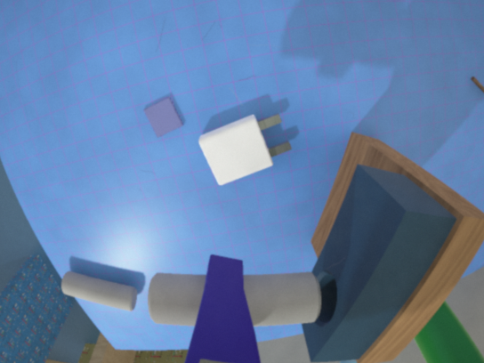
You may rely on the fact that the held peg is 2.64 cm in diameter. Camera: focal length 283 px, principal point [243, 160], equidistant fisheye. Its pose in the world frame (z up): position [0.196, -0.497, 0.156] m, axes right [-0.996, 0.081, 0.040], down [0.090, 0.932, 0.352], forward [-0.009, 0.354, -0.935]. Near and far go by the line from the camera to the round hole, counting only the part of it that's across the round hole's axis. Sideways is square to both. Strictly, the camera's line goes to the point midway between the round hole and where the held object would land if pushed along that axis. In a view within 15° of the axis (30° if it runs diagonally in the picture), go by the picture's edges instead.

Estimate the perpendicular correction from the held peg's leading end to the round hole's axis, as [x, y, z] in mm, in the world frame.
[1.6, 4.9, -4.0]
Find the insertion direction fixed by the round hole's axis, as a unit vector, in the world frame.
[-0.95, 0.30, 0.00]
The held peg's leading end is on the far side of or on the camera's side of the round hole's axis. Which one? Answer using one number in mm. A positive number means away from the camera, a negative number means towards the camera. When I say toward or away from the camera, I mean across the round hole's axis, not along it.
-6
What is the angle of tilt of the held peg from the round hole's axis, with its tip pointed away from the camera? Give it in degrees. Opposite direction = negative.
-9
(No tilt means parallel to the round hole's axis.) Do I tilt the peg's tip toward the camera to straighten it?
No.
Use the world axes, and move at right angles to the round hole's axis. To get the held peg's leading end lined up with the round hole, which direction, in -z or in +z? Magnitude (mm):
-z, 4 mm
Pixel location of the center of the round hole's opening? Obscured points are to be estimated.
[322, 298]
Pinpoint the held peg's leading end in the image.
[314, 296]
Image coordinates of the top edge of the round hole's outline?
[324, 273]
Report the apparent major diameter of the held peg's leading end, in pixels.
43 px
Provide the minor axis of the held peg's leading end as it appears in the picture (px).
12 px
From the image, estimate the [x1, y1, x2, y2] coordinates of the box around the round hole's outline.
[312, 273, 335, 323]
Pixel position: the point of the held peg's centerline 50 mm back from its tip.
[214, 300]
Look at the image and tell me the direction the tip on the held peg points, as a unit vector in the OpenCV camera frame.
[1.00, 0.00, 0.04]
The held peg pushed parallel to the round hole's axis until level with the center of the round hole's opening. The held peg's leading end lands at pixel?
[328, 297]
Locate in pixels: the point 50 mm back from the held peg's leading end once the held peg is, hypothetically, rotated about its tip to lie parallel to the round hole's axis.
[215, 286]
